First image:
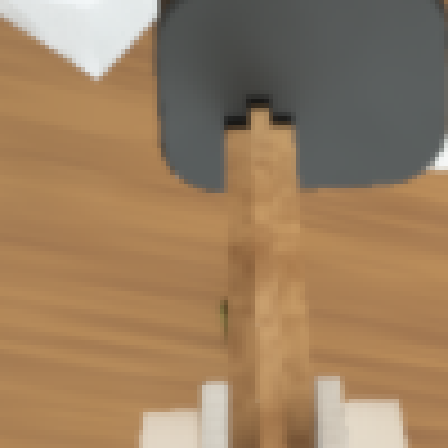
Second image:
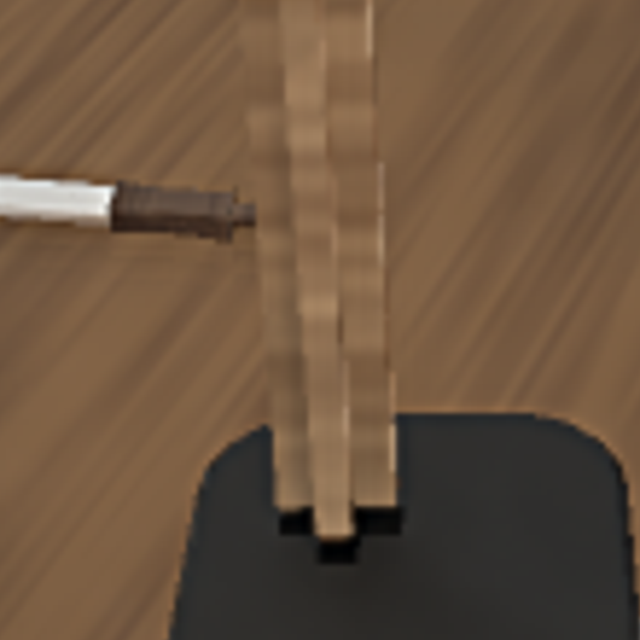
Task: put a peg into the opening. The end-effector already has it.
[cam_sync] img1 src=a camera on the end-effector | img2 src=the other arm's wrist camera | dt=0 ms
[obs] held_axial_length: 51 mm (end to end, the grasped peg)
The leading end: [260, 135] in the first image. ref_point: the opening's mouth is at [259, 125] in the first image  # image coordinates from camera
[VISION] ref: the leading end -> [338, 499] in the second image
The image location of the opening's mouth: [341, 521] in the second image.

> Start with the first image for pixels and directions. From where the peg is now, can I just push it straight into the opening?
Yes. It's lined up and straight, so slide it straight in.
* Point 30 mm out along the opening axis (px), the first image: [266, 329]
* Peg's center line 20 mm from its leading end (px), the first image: [265, 265]
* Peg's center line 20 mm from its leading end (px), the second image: [319, 213]
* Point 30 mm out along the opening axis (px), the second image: [314, 83]
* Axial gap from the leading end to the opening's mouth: 1.6 mm
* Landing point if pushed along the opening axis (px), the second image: [339, 521]
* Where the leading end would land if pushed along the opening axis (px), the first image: [259, 125]
